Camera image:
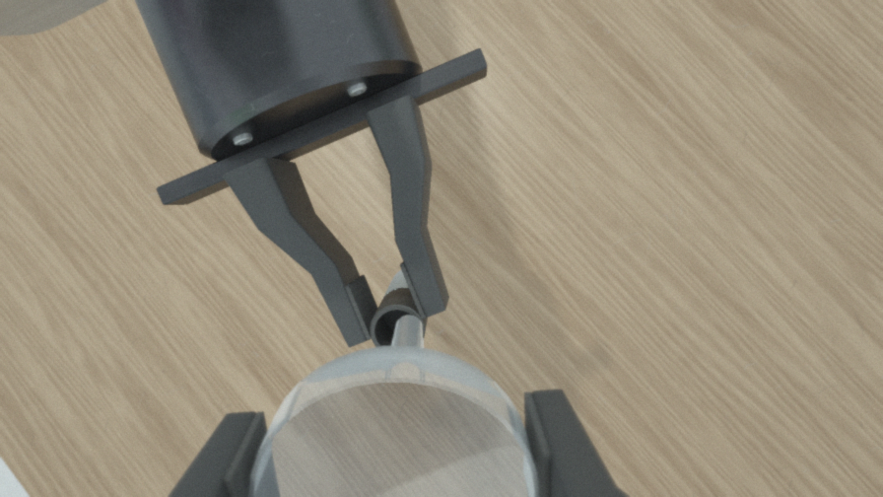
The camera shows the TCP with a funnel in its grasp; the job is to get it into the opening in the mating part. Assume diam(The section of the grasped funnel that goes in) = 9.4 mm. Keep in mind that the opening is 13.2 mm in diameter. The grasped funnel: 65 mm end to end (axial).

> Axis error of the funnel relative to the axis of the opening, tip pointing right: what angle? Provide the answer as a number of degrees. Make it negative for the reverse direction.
-5

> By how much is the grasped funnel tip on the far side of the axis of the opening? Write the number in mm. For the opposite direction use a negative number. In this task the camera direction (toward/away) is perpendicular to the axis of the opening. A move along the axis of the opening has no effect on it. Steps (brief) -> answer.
Tip at (409, 327), opening at (397, 331)
Gap along the axis ≈ 3.8 mm
Pushed straight in, it lands at (410, 322)
Its miss has a component of 12.1 px towards the camera
Scale that way ≈ 3.3 px/mm
Offset = 12.1 / 3.3 = 3.7 mm
Final answer: -3.7

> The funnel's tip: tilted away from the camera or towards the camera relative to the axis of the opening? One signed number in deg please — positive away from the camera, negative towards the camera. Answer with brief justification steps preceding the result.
Tip at (409, 327)
50 mm back along its center line: (400, 445)
If it were straight, that would be at (385, 413)
The difference has a component of 28.3 px away from the camera
At about 4.84 px/mm, that's 28.3 / 4.84 = 5.8 mm
Its back end leans asin(5.8 / 50) = 7° that way, so its tip points towards the camera
Final answer: -7
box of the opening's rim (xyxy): [374, 309, 419, 353]
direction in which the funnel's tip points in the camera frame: [-0.03, -0.30, 0.95]
